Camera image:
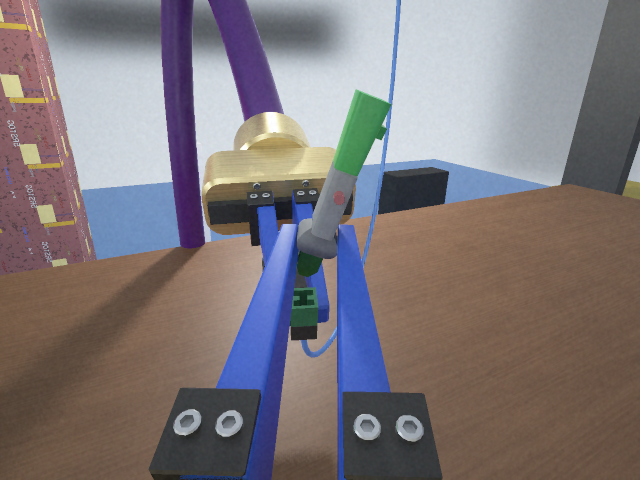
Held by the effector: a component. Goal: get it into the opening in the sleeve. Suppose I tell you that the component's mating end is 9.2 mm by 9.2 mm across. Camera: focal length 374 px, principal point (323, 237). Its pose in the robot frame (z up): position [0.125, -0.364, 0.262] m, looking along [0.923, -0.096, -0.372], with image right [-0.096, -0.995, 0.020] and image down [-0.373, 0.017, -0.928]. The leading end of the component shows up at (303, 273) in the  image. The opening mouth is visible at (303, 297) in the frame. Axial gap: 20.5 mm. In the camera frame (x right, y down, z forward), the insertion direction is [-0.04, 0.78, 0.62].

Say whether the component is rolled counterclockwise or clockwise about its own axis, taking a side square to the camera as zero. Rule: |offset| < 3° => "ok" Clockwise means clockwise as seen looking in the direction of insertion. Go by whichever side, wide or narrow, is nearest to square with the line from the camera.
Counterclockwise
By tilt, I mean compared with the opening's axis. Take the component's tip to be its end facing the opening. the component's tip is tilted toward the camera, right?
yes
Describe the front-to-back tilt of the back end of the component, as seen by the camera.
Leaning away from the camera
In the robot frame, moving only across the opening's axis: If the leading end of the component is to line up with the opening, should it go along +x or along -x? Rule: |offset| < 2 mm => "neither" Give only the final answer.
+x
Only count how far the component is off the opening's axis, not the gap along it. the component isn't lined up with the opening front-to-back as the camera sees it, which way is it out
forward, toward the camera
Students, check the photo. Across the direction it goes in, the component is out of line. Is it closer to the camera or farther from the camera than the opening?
Closer
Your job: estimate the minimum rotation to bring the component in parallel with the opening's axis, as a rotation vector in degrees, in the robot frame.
[-18, -12, -5]
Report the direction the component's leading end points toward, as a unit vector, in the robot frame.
[0.07, 0.32, -0.95]
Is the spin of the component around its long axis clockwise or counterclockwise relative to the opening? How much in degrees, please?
Clockwise, 8°
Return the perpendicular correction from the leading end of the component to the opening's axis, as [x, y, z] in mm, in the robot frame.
[4.7, -0.3, 1.4]
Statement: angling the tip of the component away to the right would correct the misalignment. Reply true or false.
true
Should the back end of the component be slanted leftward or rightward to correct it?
It should be slanted leftward.
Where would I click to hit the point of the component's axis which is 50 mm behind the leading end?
(346, 164)
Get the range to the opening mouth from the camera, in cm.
17.9 cm
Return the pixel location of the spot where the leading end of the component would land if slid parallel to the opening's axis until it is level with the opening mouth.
(303, 305)
